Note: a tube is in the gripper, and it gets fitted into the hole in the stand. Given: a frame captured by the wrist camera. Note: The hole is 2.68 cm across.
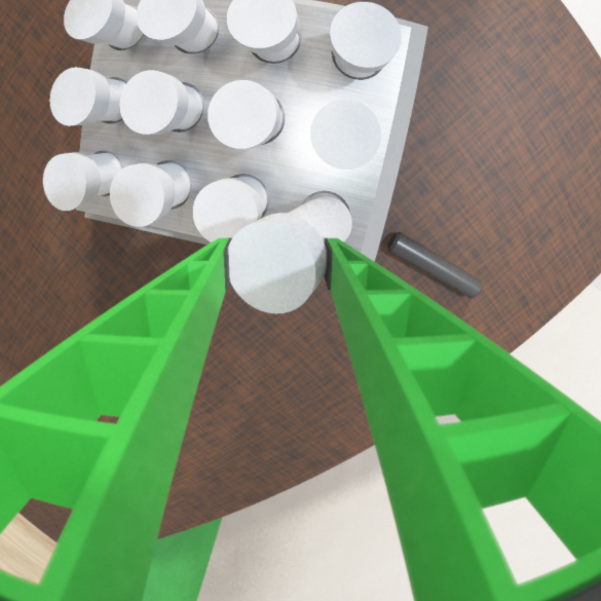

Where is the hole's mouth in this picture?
(324, 217)

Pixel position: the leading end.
(326, 221)

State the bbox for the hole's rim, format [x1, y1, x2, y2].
[300, 193, 347, 239]

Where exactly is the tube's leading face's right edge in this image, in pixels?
(349, 223)

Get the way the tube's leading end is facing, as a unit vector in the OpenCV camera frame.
[0.36, -0.30, 0.88]

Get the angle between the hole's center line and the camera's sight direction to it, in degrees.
12°

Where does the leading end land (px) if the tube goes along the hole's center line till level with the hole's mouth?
(327, 212)

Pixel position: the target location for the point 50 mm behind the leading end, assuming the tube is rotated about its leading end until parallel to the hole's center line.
(325, 250)

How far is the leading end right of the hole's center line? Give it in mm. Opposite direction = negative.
2

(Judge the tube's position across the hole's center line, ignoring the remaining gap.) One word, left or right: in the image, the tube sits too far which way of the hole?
right

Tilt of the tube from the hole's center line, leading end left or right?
Right

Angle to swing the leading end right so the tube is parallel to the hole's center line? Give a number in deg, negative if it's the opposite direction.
-14

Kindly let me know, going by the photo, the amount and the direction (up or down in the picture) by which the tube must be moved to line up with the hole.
Down, 3 mm

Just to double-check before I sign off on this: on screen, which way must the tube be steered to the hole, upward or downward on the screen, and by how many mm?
Downward, 3 mm
